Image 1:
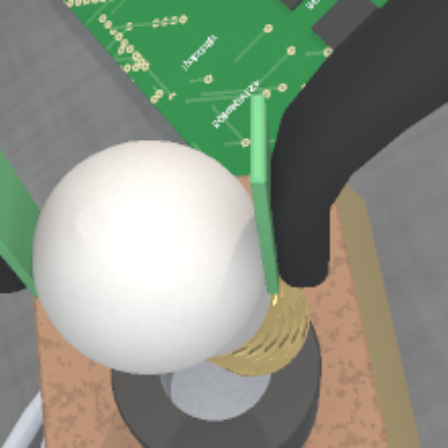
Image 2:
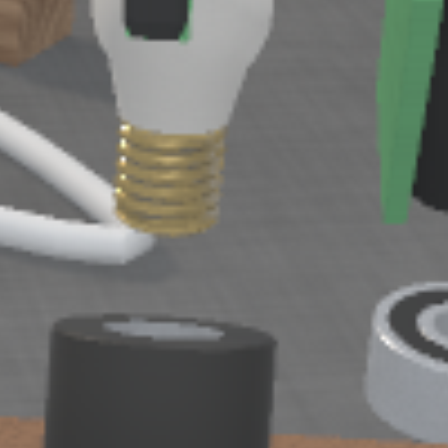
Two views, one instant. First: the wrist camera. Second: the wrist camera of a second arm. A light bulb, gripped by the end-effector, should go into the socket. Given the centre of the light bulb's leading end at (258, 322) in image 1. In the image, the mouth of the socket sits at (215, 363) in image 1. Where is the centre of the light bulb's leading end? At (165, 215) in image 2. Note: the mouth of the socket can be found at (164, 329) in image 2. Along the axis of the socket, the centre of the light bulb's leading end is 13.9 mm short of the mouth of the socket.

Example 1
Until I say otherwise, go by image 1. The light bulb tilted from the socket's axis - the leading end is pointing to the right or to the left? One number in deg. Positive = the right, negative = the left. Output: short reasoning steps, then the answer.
Leading end at (258, 322)
30 mm back along its center line: (144, 252)
If it were straight, that would be at (247, 228)
The difference has a component of 106.6 px to the left
At about 10.59 px/mm, that's 106.6 / 10.59 = 10.1 mm
Its rear end leans asin(10.1 / 30) = 20° that way, so its leading end points to the right
Answer: 20
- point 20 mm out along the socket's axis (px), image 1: (202, 320)
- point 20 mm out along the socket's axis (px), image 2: (174, 171)
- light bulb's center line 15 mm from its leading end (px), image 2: (174, 107)
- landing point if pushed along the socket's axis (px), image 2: (158, 323)
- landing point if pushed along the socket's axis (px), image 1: (261, 352)
